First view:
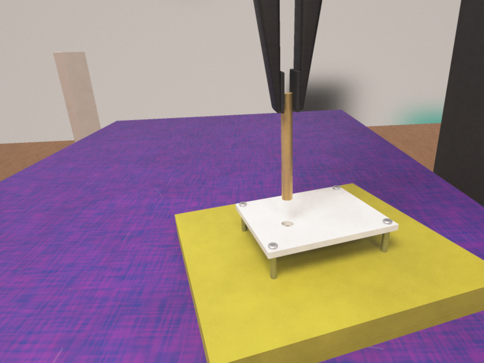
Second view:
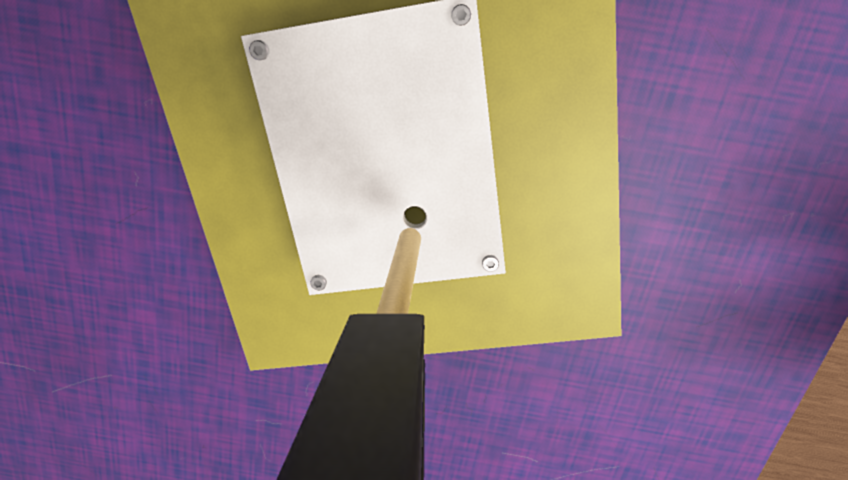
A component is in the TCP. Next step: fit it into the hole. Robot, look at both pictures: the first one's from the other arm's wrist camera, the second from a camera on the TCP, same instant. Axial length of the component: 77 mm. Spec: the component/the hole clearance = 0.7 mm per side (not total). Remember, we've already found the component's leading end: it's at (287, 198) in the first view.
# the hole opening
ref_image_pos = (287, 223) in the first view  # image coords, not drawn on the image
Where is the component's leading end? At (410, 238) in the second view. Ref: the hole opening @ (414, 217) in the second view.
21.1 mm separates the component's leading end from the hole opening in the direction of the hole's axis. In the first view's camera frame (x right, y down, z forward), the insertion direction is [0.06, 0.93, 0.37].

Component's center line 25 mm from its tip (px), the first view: (286, 167)
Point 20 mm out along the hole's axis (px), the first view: (287, 199)
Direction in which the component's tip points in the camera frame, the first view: [0.05, 0.93, 0.36]
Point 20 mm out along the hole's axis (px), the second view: (410, 236)
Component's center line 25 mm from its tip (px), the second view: (403, 268)
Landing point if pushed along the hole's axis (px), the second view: (414, 218)
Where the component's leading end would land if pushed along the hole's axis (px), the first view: (287, 223)
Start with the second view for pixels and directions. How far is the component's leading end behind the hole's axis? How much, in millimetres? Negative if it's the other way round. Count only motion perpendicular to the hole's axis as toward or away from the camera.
0
